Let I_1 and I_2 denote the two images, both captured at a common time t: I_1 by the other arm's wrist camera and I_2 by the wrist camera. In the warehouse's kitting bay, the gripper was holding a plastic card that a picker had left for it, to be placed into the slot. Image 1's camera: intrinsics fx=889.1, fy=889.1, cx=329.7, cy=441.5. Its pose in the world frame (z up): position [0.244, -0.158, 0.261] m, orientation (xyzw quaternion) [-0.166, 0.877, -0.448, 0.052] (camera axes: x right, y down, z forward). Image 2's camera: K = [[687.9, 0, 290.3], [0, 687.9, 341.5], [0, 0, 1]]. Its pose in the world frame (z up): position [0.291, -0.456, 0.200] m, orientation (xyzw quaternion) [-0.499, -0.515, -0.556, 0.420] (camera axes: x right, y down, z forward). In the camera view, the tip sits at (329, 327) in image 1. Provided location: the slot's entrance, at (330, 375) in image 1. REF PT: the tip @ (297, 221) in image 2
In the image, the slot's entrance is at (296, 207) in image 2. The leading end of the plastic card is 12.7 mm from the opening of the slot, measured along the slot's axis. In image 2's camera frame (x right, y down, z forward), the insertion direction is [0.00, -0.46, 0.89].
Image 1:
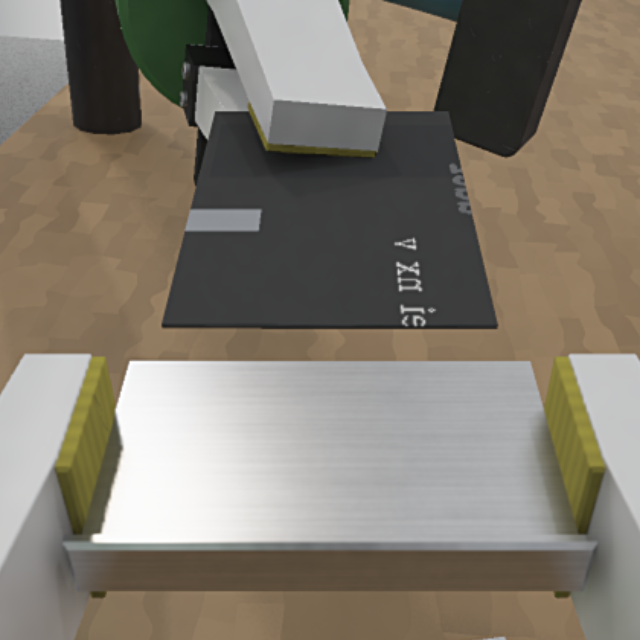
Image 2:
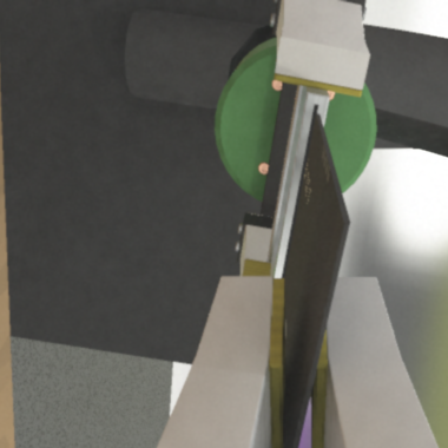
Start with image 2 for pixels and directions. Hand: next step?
It's lined up and straight, so push it straight in.

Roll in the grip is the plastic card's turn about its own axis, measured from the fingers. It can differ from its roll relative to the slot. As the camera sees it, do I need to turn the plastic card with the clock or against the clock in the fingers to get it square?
against

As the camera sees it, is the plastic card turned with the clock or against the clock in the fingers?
with
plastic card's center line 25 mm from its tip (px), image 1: (330, 247)
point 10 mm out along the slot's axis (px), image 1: (330, 337)
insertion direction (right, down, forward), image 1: [0.00, 0.67, -0.74]
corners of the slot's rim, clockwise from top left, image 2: (313, 108), (318, 109), (282, 294), (278, 293)
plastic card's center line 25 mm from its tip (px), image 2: (298, 255)
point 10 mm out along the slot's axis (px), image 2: (297, 217)
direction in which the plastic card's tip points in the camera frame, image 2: [-0.01, -0.46, 0.89]
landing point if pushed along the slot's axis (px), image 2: (296, 207)
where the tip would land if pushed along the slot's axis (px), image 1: (329, 375)
